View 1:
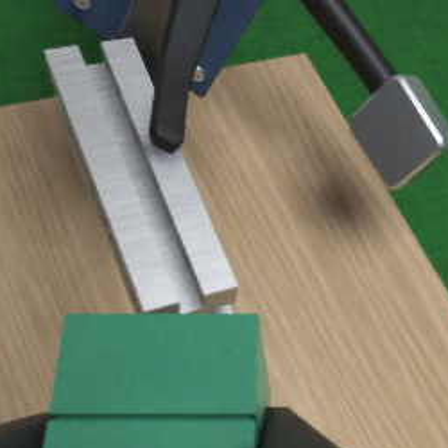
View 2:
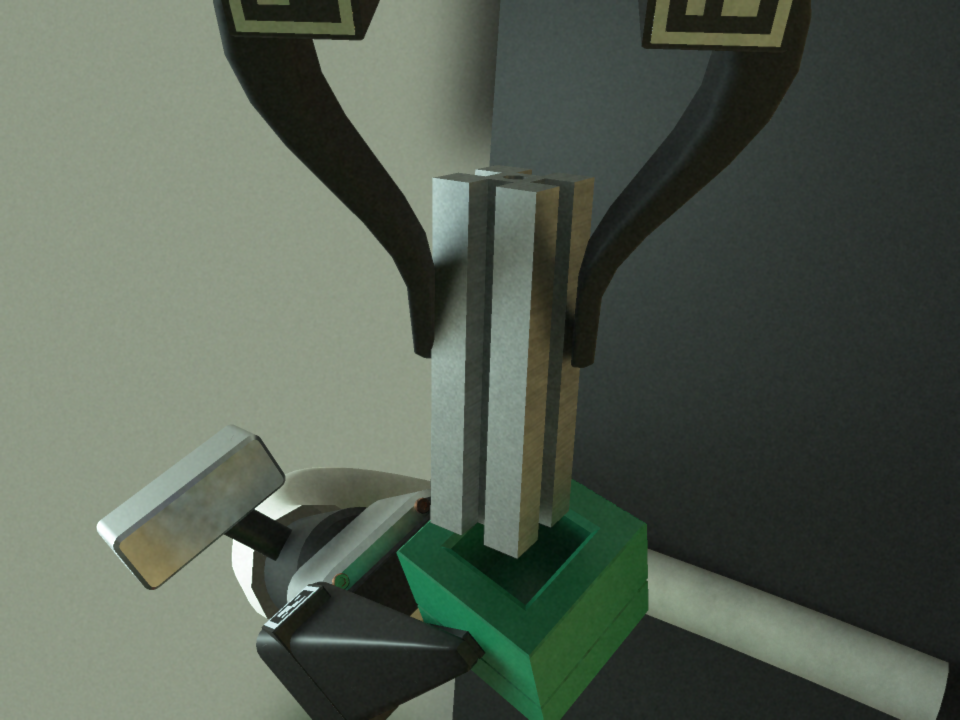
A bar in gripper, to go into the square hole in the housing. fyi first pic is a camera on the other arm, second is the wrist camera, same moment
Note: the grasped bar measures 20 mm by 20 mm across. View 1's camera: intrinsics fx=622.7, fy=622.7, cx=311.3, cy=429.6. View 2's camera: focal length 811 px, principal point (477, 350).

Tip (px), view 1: (191, 320)
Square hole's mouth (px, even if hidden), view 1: (181, 357)
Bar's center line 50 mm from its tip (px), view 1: (118, 137)
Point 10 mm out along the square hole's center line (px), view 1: (184, 317)
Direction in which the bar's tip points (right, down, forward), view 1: [0.39, 0.90, -0.20]
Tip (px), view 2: (500, 516)
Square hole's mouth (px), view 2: (519, 537)
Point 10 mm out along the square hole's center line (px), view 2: (513, 508)
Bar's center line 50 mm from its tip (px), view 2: (511, 274)
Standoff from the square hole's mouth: 7.9 mm
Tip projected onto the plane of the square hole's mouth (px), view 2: (505, 539)
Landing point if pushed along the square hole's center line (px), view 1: (189, 352)
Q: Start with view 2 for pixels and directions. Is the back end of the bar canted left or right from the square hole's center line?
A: Right
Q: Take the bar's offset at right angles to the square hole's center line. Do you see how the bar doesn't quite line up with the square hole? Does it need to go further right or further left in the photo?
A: It needs to go further right.
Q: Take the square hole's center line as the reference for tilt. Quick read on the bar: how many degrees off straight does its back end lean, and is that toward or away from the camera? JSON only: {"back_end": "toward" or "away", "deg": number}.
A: {"back_end": "away", "deg": 21}
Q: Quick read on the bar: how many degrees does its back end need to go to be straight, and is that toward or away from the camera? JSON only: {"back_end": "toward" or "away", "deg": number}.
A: {"back_end": "toward", "deg": 21}
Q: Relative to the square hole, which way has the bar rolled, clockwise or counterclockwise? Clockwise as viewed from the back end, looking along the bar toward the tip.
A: Counterclockwise
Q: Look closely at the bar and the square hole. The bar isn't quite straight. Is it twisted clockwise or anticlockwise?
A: anticlockwise
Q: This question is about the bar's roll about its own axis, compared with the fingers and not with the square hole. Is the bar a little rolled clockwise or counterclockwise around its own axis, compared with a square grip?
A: Clockwise
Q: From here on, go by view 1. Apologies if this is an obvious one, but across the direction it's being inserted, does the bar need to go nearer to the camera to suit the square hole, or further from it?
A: further
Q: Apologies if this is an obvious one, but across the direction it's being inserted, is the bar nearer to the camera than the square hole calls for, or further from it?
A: nearer
